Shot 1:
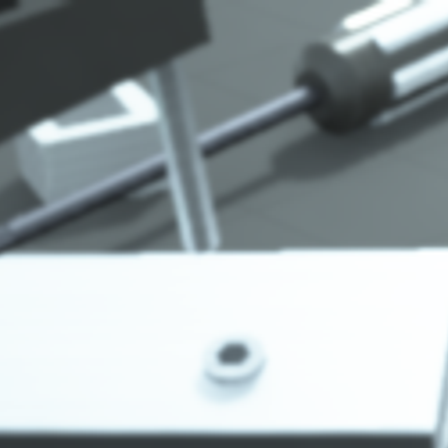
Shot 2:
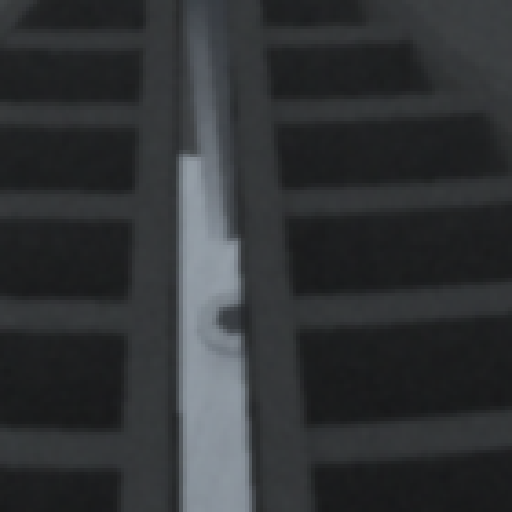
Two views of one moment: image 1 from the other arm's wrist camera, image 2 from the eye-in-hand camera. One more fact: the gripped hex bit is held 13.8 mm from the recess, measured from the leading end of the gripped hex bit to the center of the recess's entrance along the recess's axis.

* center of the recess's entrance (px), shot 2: (235, 319)
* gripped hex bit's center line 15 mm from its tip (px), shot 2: (214, 102)
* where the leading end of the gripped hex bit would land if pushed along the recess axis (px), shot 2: (226, 325)

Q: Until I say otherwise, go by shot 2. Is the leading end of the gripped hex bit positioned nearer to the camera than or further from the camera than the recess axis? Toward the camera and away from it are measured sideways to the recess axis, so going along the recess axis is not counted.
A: nearer
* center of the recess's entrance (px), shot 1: (233, 354)
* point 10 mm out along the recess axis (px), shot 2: (235, 252)

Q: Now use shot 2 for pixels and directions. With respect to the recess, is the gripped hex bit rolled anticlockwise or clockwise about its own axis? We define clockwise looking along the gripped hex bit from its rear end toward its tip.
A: anticlockwise
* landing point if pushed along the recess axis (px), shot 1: (225, 350)

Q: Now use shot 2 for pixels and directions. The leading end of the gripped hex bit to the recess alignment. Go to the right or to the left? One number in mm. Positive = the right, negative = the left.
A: 0.8
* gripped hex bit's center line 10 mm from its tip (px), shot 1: (185, 163)
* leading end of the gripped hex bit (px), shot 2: (225, 230)
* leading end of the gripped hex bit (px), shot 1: (202, 247)

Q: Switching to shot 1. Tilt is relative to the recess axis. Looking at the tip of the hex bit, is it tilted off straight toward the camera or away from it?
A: Toward

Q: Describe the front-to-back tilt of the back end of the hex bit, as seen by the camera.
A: Leaning away from the camera

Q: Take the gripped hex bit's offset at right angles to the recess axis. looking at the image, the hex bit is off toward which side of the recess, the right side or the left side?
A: the left side

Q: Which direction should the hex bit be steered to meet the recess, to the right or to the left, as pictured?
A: It should be steered to the right.
